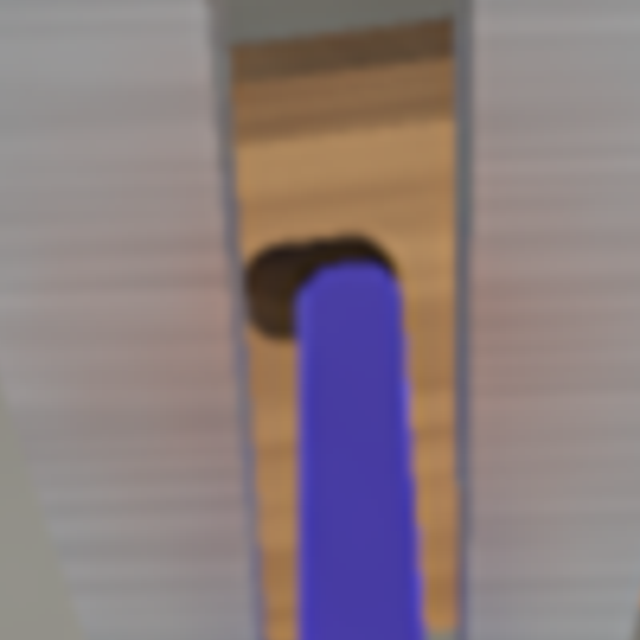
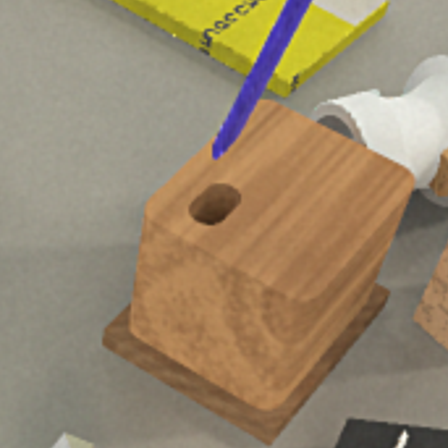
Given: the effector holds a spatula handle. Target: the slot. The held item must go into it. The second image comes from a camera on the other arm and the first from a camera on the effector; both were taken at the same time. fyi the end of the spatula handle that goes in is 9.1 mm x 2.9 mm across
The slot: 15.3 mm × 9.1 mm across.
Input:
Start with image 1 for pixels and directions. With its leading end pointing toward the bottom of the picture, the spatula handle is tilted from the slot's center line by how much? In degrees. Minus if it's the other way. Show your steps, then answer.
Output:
Leading end at x=349, y=275
50 mm back along its center line: x=360, y=588
If it were straight, that would be at x=342, y=429
The difference has a component of 164.9 px toward the bottom of the picture
At about 13.8 px/mm, that's 164.9 / 13.8 = 11.9 mm
Its rear end leans asin(11.9 / 50) = 14° that way, so its leading end points toward the top of the picture
=> -14
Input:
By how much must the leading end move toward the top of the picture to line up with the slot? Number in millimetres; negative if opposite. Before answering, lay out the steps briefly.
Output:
Leading end at x=349, y=275, slot at x=318, y=289
Gap along the axis ≈ 11.1 mm
Pushed straight in, it lands at x=351, y=249
Its miss has a component of 39.7 px toward the top of the picture
Scale that way ≈ 11.27 px/mm
Offset = 39.7 / 11.27 = 3.5 mm
=> -3.5
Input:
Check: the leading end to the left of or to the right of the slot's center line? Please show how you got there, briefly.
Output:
Leading end at x=349, y=275, slot at x=318, y=289
Gap along the axis ≈ 11.1 mm
Pushed straight in, it lands at x=351, y=249
Its miss has a component of 32.9 px to the right
Scale that way ≈ 10.73 px/mm
Offset = 32.9 / 10.73 = 3.1 mm
=> Right
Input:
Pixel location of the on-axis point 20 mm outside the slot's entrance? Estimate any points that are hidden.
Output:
x=313, y=340
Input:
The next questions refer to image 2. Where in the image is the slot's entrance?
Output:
x=215, y=203
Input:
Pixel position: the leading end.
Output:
x=219, y=152
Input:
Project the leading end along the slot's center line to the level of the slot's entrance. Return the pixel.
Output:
x=211, y=190
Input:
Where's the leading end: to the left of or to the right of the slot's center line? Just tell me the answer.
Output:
Left
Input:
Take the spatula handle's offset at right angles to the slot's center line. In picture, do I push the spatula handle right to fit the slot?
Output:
Yes
